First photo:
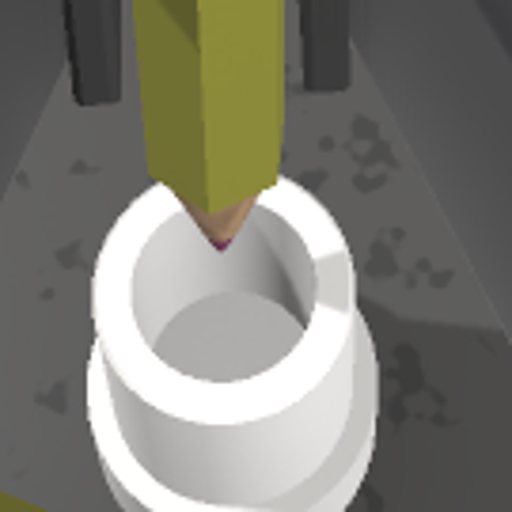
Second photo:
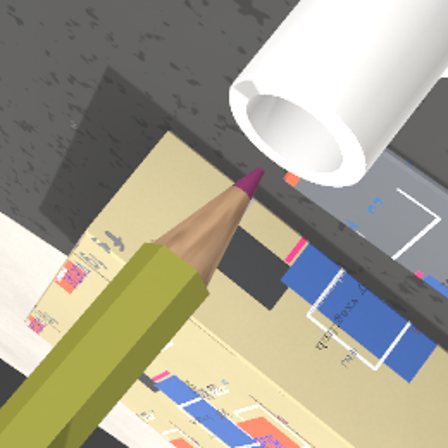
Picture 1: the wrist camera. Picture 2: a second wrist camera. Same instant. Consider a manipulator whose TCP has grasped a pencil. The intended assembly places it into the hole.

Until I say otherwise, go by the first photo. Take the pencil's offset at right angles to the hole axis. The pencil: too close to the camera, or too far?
Too far
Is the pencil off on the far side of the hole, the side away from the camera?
Yes
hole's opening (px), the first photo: (223, 288)
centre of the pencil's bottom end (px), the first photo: (221, 245)
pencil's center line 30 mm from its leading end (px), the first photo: (212, 51)
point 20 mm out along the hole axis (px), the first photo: (213, 187)
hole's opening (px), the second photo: (293, 134)
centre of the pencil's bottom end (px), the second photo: (261, 169)
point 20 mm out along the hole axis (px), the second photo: (197, 254)
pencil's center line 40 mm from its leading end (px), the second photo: (53, 412)
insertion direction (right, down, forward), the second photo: [0.63, -0.75, 0.18]
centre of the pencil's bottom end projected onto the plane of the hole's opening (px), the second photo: (288, 135)
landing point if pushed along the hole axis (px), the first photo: (223, 273)
